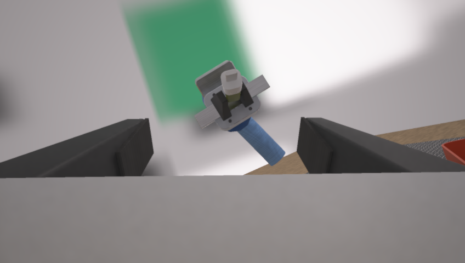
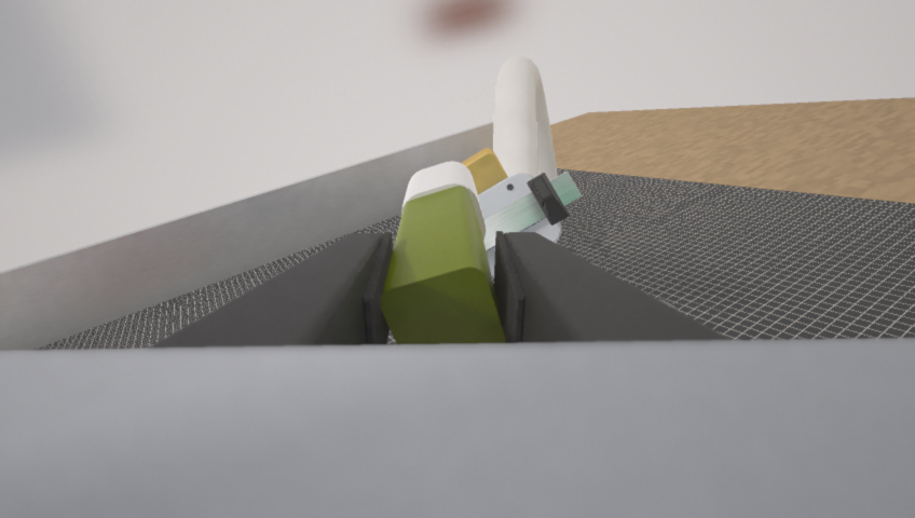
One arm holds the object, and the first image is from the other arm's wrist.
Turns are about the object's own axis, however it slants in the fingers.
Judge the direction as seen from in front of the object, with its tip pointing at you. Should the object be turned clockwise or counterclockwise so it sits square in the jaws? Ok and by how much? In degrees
Counterclockwise, 17°

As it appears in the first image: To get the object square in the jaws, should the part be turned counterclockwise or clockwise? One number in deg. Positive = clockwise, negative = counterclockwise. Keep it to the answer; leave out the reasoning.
-17

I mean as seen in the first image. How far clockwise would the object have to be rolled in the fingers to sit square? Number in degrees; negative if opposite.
-17

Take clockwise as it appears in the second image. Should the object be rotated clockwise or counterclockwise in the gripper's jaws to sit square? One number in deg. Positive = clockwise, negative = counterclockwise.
17
